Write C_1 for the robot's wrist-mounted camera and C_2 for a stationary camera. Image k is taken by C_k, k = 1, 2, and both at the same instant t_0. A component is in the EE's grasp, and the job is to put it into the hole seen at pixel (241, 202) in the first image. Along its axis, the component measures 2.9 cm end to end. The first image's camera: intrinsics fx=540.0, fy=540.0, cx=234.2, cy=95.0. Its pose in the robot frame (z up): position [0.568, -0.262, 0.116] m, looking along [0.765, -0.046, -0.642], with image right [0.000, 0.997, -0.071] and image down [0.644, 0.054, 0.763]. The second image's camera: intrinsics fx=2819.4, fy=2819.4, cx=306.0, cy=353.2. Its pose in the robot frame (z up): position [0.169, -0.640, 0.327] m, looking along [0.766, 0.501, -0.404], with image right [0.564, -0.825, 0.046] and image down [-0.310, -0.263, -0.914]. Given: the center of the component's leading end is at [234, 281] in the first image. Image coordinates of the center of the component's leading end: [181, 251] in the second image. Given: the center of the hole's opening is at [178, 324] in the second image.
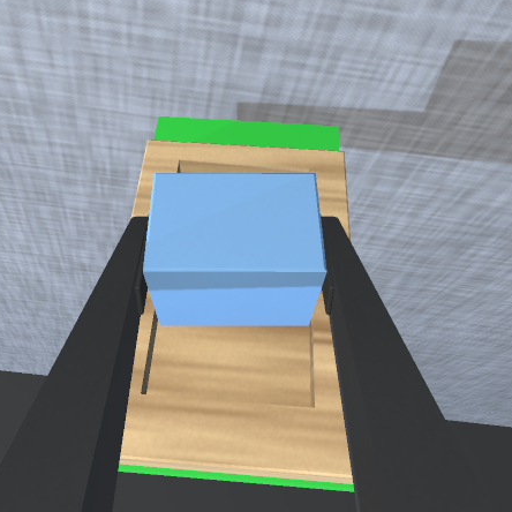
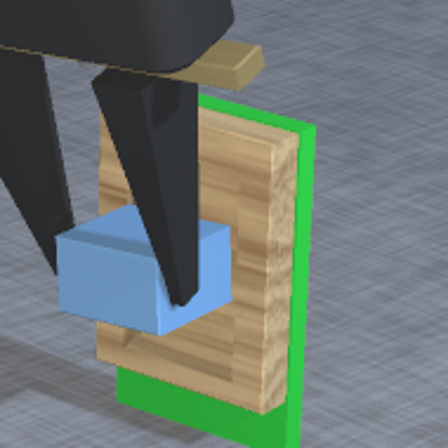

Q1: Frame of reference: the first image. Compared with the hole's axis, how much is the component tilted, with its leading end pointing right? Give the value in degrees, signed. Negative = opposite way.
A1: -0.2
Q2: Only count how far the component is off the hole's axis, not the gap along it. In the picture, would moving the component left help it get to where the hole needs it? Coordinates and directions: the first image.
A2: No
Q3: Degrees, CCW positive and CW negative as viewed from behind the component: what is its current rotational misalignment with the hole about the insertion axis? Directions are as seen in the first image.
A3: 4.1°
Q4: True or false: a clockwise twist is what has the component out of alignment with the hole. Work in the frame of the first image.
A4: False
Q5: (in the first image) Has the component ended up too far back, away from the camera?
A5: No
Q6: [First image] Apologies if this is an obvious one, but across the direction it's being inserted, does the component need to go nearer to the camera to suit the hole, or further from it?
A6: further
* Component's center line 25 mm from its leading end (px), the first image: [234, 228]
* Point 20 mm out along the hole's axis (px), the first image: [242, 155]
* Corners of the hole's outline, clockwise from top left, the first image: [178, 159], [309, 167], [311, 249], [165, 239]
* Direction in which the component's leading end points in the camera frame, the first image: [0.00, 0.64, 0.76]
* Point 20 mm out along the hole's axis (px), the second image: [128, 349]
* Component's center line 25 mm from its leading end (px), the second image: [117, 281]
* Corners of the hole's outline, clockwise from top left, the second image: [125, 266], [235, 300], [231, 383], [123, 347]
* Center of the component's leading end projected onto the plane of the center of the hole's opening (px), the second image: [181, 251]
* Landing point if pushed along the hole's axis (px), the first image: [234, 281]
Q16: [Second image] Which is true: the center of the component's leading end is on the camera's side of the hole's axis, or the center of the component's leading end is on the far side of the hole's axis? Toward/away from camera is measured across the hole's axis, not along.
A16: Camera's side
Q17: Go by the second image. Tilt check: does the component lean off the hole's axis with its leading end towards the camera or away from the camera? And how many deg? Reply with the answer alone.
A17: Towards, 0.2°
